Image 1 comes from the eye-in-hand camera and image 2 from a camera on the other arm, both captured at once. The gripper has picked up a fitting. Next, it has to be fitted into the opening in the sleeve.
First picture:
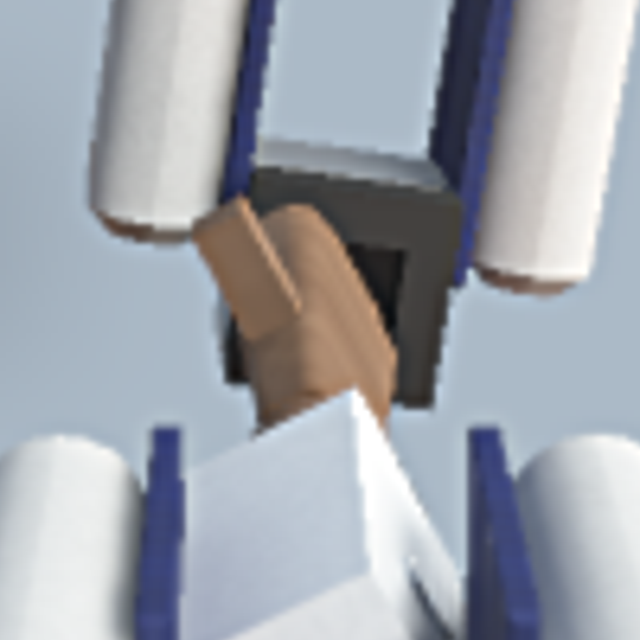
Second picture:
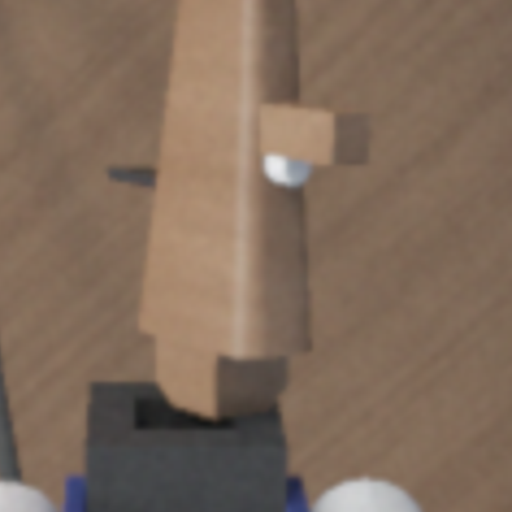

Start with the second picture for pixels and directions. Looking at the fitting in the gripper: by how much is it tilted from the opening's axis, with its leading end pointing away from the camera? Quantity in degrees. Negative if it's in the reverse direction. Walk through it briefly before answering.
If it were straight, the fitting would be seen about 70° from end-on
It's seen about 77° from end-on
Its rear end leans 77 - 70 = 7° away from the camera, so its leading end points towards the camera
Answer: -7
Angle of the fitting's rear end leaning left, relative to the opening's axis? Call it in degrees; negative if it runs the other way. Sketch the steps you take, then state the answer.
Leading end at (220,407)
30 mm back along its center line: (235,34)
If it were straight, that would be at (223,39)
The difference has a component of 12.9 px right
At about 12.92 px/mm, that's 12.9 / 12.92 = 1.0 mm
Its rear end leans asin(1.0 / 30) = 2° that way, so its leading end points left
Answer: -2
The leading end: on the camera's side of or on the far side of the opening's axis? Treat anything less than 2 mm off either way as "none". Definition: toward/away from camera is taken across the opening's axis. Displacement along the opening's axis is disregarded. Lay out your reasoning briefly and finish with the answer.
The second picture: leading end at (220,407), opening at (184,412)
The first picture: leading end at (308,284), opening at (345,296)
Let g be the gap along the axis, d the offset away from the second picture's camera, and s the offset to the right in the second picture
s ≈ 3.0 mm
In the second picture it looks 0.4 mm out along the axis: 0.94 g + 0.34 d = 0.4
In the first picture it looks -1.9 mm out along the axis: 0.22 g + 0.82 d - 0.53 s = -1.9
Solving: g = 0.6 mm, d = -0.5 mm
Answer: none
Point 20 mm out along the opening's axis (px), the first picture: (369,355)
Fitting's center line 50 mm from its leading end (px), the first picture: (323,546)
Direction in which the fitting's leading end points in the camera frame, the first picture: [-0.02, -0.32, 0.95]
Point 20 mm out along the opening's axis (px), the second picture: (184,173)
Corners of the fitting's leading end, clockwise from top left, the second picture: (172,404), (225,397), (268,410), (215,418)
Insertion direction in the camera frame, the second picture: [0.00, 0.94, 0.33]
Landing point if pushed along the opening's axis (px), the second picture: (220,415)
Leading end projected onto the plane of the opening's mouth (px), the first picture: (307,282)
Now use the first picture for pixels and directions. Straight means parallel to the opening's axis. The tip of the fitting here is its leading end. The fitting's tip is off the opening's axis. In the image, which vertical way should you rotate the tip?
Down
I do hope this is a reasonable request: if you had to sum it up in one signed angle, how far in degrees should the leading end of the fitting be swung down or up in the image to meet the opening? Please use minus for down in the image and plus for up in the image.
-6°
